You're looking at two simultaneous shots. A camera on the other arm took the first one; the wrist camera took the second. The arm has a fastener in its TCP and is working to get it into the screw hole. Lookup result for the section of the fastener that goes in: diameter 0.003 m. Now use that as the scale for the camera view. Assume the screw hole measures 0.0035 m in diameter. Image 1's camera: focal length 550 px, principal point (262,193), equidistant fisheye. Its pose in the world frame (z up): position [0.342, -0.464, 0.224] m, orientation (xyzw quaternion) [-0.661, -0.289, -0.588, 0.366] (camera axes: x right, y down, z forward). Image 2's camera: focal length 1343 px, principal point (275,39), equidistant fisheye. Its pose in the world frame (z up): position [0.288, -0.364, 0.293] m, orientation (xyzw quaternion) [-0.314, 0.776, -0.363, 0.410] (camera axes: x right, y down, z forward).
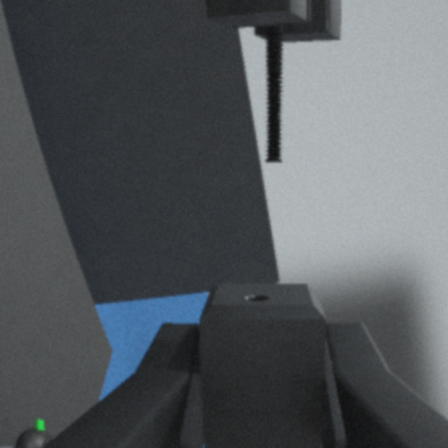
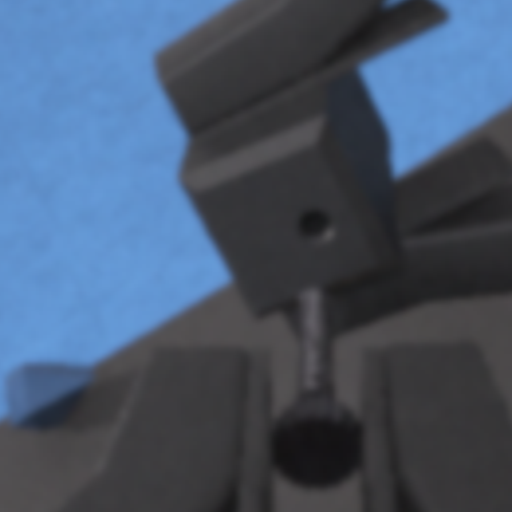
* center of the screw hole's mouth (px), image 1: (257,297)
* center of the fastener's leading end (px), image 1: (273,162)
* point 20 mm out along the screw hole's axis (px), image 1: (257,176)
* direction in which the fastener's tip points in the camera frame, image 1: [0.00, 0.99, 0.12]
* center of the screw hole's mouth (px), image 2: (315,226)
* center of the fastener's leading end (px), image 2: (314,301)
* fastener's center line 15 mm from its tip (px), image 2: (316,386)
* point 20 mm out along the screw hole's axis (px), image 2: (309,318)
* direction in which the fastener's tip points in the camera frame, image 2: [0.02, -0.29, 0.96]
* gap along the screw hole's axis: 0.0223 m
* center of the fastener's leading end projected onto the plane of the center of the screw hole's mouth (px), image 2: (320,200)
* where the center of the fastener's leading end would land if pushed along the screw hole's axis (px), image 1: (273,300)

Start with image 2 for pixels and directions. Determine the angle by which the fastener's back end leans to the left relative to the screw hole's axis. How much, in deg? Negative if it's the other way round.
-1.9

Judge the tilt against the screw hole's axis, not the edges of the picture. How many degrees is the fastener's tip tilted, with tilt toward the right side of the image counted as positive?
-1.9°

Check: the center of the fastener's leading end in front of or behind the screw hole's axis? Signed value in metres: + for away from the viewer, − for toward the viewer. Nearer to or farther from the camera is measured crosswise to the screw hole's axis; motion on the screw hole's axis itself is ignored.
-0.0031

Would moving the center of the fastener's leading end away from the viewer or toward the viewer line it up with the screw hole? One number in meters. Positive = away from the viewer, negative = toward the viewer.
0.0031

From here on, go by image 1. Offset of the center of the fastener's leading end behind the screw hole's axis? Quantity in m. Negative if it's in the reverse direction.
-0.0018

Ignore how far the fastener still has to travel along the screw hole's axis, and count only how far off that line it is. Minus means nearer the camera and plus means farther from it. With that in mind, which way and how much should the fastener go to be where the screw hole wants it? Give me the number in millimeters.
+1.8 mm

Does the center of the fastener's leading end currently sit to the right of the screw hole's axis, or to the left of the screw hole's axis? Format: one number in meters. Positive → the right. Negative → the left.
0.0026

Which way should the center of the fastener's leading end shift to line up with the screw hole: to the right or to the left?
left

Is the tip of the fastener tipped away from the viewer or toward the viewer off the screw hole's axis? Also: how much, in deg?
2.3 degrees away
